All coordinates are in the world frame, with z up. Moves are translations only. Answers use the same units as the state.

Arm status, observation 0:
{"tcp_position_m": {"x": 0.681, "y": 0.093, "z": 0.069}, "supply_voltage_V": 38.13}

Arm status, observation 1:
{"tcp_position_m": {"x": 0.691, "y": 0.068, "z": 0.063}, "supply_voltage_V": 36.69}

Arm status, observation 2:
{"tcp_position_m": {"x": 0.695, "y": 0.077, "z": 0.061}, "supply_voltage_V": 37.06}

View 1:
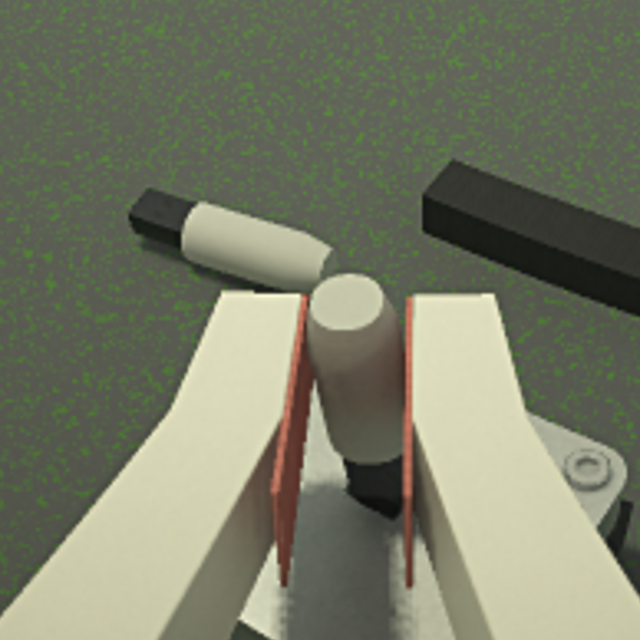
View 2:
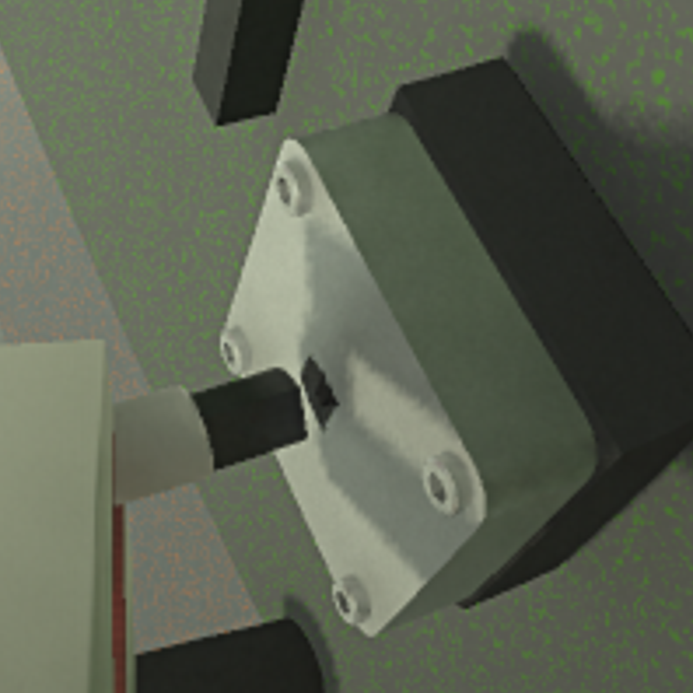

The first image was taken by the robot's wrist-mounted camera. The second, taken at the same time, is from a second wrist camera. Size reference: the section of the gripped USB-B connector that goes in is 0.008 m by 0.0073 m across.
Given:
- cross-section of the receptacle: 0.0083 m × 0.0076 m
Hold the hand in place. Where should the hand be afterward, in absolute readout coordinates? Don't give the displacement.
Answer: {"x": 0.695, "y": 0.077, "z": 0.061}
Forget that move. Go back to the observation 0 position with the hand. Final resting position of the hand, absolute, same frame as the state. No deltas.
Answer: {"x": 0.681, "y": 0.093, "z": 0.069}
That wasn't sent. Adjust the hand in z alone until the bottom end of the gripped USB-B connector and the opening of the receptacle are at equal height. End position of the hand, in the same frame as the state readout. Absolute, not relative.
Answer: {"x": 0.695, "y": 0.077, "z": 0.058}
